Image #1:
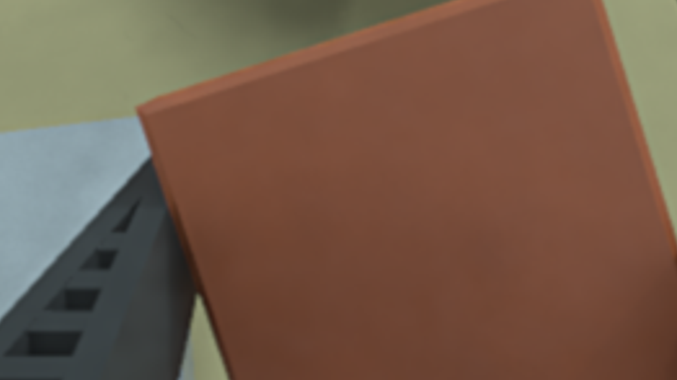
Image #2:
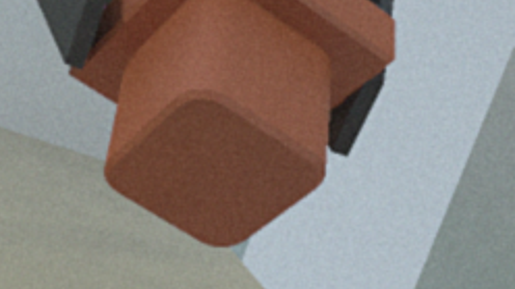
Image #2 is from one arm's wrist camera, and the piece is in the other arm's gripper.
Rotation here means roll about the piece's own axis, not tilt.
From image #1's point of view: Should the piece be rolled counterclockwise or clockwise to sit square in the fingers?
clockwise
